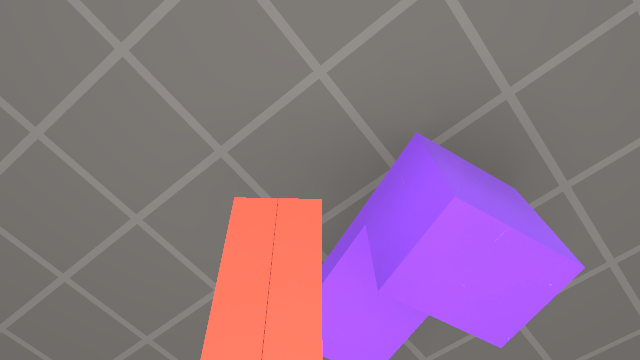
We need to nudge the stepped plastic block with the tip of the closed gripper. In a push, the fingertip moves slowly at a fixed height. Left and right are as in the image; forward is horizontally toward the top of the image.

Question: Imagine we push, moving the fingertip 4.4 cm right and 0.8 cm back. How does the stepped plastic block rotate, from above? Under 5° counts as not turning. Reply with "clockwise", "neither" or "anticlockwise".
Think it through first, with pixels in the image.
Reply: The push goes from (279, 215) to (417, 236).
In the image, it goes mostly right.
The center of mass is at (424, 256). Projected to the push's height, it's at (430, 272).
The push's line passes above the center of mass.
Pushing right, above the center of mass, turns it clockwise.
Answer: clockwise

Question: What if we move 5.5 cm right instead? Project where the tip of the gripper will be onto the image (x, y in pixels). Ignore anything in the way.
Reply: (455, 214)

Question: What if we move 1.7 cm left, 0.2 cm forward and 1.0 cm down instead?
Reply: (228, 193)

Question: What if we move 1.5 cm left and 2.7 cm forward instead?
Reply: (221, 133)

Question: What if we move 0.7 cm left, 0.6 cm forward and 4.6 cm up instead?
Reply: (226, 304)

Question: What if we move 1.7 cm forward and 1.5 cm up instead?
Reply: (272, 189)
